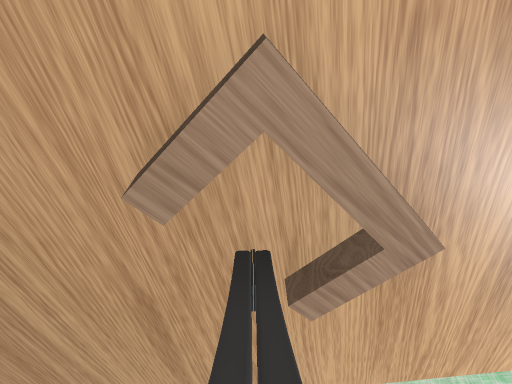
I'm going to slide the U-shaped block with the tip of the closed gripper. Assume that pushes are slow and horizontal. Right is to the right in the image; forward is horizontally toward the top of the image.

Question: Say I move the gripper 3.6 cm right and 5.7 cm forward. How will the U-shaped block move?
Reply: It slides along with almost no turn.

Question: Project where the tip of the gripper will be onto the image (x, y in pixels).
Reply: [371, 127]
